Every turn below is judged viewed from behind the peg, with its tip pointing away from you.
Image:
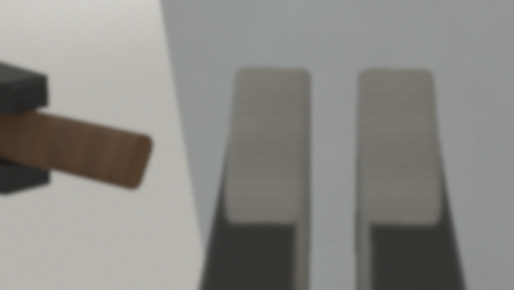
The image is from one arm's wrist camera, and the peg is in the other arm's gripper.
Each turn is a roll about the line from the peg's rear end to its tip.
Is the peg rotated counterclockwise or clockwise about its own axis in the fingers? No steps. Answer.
counterclockwise
